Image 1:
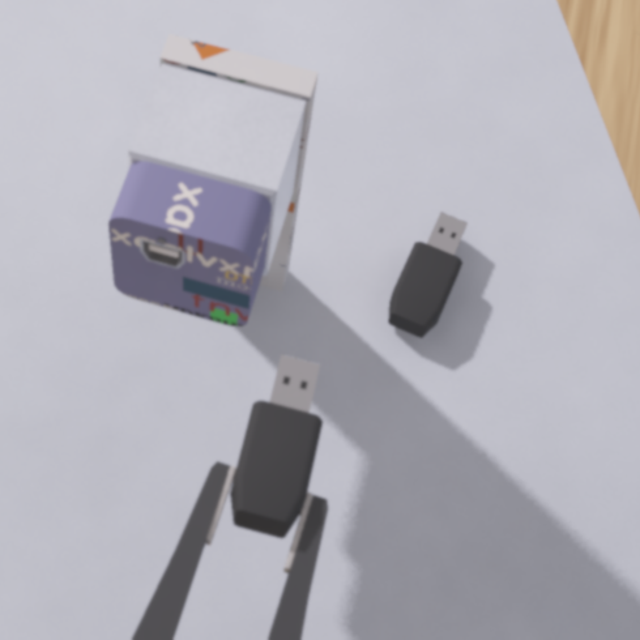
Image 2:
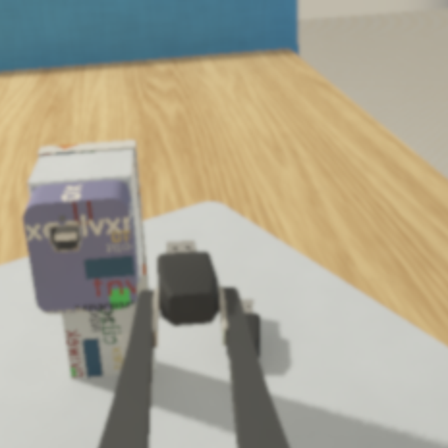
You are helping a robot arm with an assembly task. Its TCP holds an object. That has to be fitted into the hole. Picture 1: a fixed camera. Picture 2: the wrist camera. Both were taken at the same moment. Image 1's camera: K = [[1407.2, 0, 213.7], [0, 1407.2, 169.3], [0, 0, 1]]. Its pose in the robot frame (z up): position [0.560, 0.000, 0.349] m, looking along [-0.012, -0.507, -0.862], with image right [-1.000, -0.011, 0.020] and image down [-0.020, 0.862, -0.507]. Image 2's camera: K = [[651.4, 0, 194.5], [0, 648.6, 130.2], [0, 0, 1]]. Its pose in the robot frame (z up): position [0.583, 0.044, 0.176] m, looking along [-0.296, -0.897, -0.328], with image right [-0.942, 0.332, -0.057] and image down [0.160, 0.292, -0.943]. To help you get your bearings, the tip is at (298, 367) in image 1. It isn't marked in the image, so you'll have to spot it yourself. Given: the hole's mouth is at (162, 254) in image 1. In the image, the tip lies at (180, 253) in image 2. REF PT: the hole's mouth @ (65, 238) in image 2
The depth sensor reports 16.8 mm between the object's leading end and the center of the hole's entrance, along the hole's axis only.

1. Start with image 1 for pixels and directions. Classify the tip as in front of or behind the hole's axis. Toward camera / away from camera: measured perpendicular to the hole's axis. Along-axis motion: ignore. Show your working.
Image 1: tip at (298, 367), hole at (162, 254)
Image 2: tip at (180, 253), hole at (65, 238)
Let g be the gap along the axis, d the offset away from image 1's camera, and s the offset to the right in image 1
s ≈ 33.9 mm
In image 1 it looks 12.2 mm out along the axis: 0.9 g + 0.43 d - 0.03 s = 12.2
In image 2 it looks -3.3 mm out along the axis: 0.49 g + 0.85 d - 0.22 s = -3.3
Solving: g = 17.0 mm, d = -4.9 mm
Final answer: In front

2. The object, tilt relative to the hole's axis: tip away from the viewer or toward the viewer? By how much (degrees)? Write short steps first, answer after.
Tip at (298, 367)
30 mm back along its center line: (266, 501)
If it were straight, that would be at (257, 507)
The difference has a component of 7.1 px toward the viewer
At about 1.62 px/mm, that's 7.1 / 1.62 = 4.4 mm
Its back end leans asin(4.4 / 30) = 8° that way, so its tip points away from the viewer
Final answer: 8° away
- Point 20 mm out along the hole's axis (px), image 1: (132, 337)
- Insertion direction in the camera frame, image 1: [0.29, -0.82, 0.49]
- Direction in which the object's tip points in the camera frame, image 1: [0.24, -0.75, 0.61]
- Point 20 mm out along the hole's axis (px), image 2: (55, 273)
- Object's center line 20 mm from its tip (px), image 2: (186, 282)
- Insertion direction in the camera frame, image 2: [-0.06, -0.33, 0.94]
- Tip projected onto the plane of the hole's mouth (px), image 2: (178, 225)
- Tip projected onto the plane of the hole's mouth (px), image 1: (319, 295)
